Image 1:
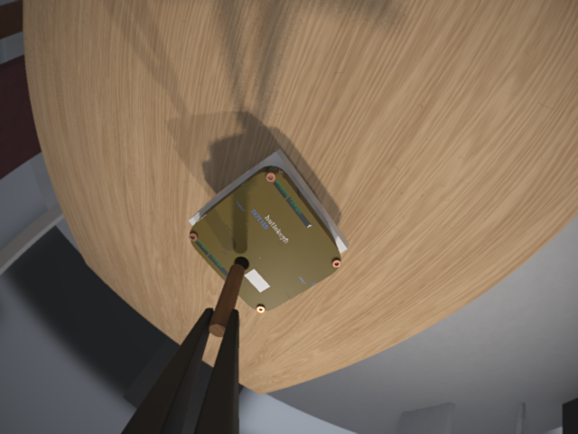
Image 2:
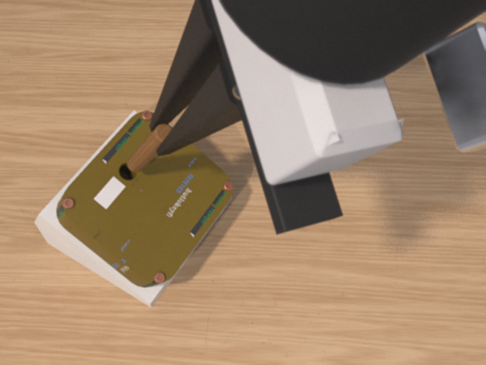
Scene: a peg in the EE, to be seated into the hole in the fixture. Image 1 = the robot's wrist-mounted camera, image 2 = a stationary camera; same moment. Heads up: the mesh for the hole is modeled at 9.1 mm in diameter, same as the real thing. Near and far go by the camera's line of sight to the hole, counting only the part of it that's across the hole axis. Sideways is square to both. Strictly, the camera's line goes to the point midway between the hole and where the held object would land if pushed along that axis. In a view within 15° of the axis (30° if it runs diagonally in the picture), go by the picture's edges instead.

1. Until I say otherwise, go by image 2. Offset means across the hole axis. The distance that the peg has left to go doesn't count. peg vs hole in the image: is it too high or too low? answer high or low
high
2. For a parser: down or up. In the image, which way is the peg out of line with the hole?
up
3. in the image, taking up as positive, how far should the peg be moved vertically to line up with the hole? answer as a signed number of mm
-1.0 mm
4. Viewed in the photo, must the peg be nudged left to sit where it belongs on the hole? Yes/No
Yes
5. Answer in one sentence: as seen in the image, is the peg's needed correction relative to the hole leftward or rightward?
Its needed correction is leftward.
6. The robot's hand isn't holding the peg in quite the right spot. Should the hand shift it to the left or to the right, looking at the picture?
It should shift it to the left.
